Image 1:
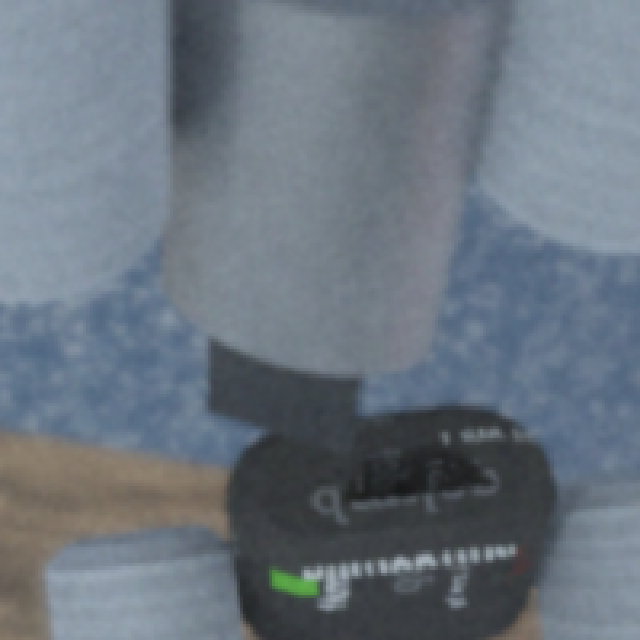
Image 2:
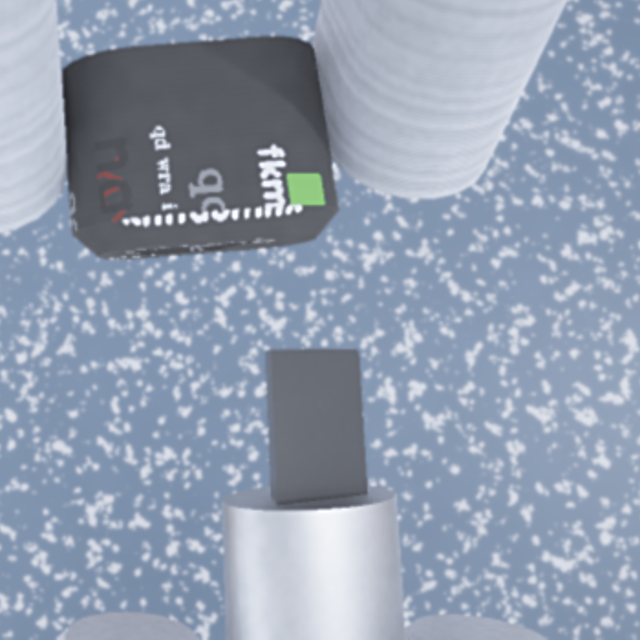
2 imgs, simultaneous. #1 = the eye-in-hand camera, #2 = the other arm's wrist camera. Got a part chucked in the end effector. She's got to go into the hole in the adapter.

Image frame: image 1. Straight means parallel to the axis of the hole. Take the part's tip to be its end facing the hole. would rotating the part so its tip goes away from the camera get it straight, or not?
yes

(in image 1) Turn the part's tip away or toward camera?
away

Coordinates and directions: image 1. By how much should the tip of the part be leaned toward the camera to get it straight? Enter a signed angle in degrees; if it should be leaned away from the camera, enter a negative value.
-4°

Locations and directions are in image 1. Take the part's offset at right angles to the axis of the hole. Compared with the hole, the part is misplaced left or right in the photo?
Left

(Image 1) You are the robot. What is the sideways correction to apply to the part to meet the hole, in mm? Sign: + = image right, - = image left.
+8.2 mm

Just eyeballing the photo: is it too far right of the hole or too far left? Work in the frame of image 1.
It's too far left.

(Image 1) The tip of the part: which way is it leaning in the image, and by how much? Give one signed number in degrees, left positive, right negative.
4°

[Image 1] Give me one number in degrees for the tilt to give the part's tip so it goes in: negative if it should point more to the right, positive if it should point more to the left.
-4°

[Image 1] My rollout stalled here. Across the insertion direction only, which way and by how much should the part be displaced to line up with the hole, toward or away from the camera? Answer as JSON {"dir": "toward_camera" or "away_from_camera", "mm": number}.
{"dir": "away_from_camera", "mm": 1.8}

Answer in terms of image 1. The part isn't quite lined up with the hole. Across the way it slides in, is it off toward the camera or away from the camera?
toward

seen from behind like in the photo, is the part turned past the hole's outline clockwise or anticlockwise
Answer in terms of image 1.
clockwise
